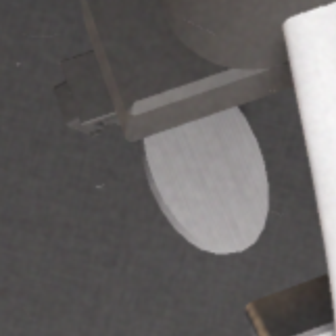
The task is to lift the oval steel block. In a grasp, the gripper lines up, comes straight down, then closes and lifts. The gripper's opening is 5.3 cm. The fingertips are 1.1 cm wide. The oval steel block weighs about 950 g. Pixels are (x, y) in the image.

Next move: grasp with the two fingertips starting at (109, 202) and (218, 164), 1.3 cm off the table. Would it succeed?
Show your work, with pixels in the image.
Way in: a finger hits the oval steel block at (224, 144).
Answer: No.
